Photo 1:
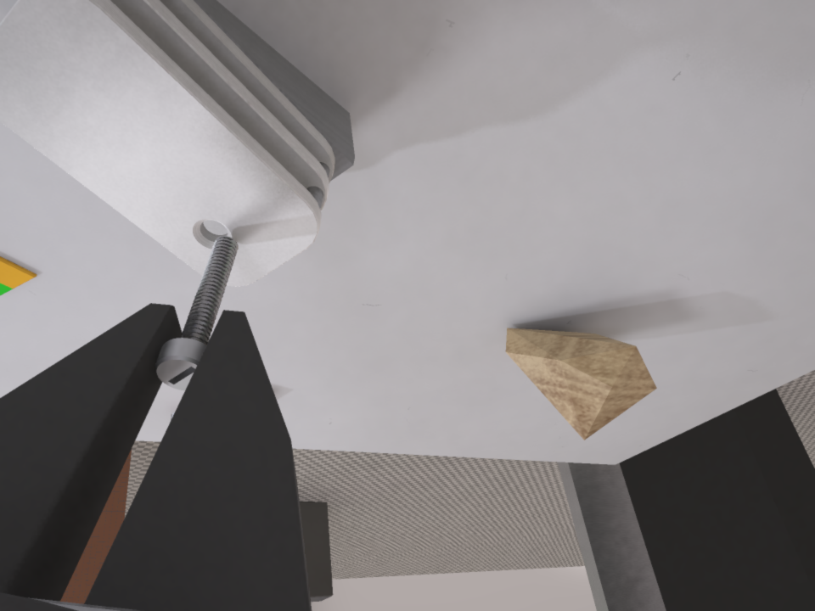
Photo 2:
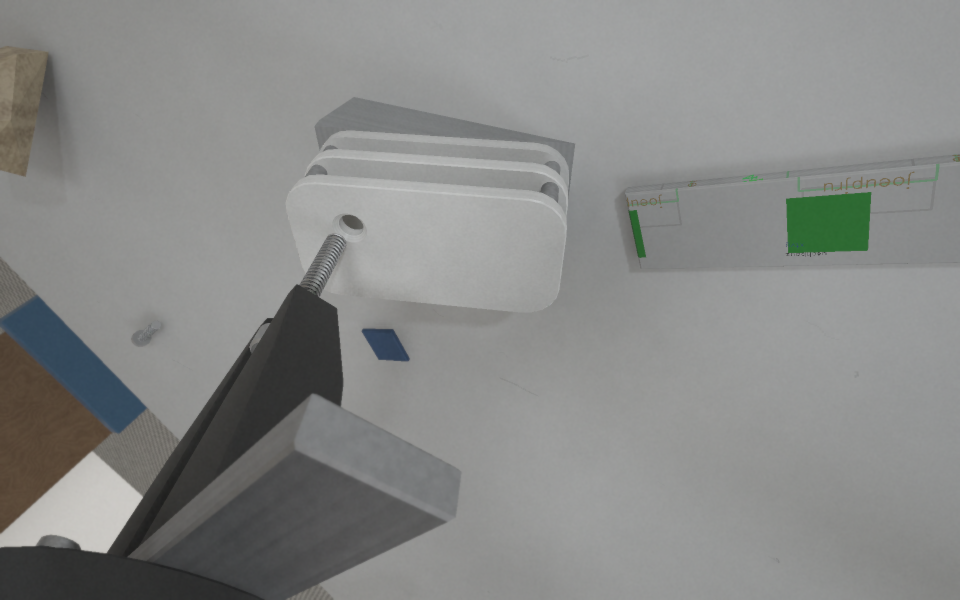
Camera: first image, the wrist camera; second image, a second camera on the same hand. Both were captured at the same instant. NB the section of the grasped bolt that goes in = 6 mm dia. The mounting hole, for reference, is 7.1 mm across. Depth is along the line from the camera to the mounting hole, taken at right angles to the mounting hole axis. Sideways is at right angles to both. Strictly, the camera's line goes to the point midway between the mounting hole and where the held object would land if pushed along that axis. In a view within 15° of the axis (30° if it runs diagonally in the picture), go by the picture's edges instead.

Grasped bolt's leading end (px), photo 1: [226, 244]
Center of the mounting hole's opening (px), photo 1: [212, 234]
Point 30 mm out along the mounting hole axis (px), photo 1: [175, 319]
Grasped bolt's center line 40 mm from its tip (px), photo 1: [185, 366]
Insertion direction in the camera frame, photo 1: [0.05, -0.70, 0.71]
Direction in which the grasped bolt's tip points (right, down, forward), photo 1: [0.01, -0.70, 0.71]
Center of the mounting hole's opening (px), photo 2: [349, 228]
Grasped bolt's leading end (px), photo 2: [337, 240]
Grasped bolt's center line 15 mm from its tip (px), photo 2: [317, 276]
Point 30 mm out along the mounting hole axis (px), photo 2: [311, 301]
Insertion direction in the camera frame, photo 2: [0.14, -0.68, 0.72]
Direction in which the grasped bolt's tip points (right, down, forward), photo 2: [0.17, -0.70, 0.70]
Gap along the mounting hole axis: 3 mm
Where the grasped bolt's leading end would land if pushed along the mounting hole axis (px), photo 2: [340, 235]
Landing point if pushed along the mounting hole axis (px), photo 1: [229, 237]
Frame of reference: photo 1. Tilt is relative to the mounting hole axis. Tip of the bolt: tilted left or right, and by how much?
Left by 2°
